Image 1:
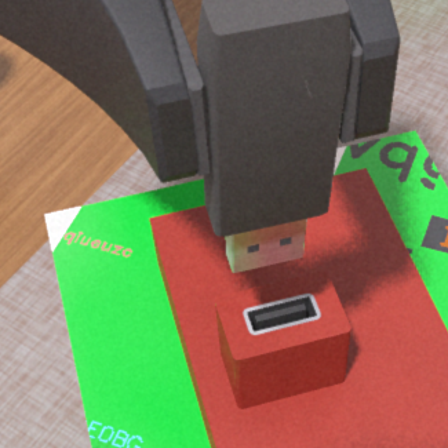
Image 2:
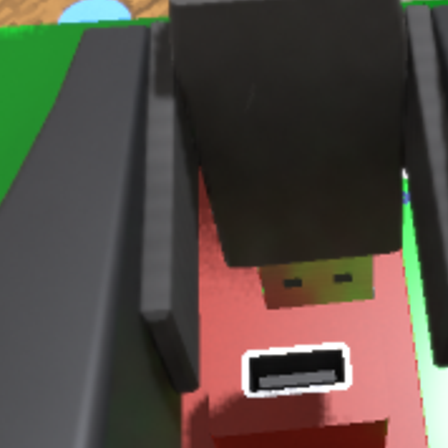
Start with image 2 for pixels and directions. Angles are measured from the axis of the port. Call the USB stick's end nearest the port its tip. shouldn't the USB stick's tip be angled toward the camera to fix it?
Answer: no
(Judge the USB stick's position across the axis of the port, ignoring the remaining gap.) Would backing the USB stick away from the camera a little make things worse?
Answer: Yes
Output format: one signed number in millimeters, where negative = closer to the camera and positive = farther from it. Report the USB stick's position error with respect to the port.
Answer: 1.7
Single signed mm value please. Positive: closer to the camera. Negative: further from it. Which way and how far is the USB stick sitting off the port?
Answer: -1.7
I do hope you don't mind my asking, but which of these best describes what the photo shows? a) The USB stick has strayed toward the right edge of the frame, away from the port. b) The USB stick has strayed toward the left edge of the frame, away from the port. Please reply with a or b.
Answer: a
